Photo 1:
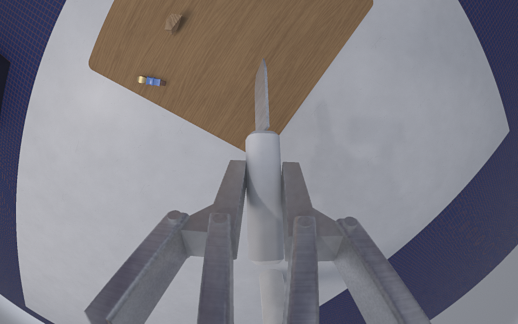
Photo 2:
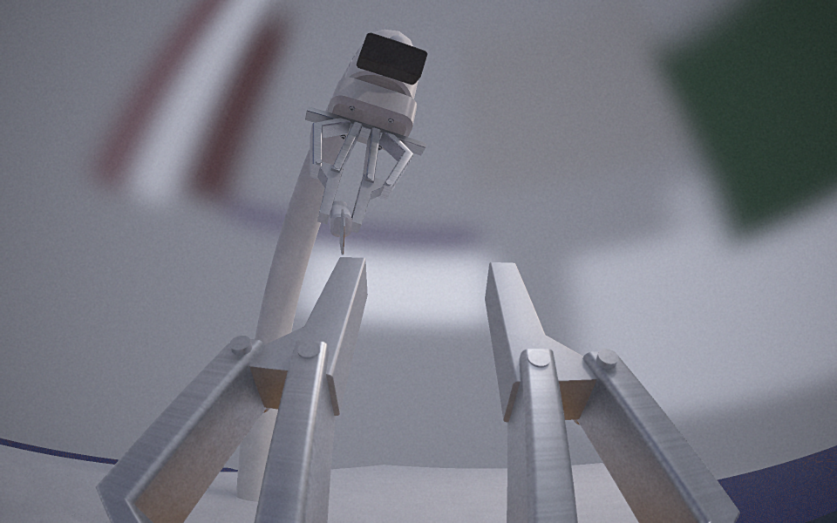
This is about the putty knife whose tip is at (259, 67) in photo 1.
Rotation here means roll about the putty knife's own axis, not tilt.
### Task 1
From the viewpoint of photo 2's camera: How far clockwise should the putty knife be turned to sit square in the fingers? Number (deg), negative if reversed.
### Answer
13
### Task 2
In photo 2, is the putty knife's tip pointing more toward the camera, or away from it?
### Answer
Toward
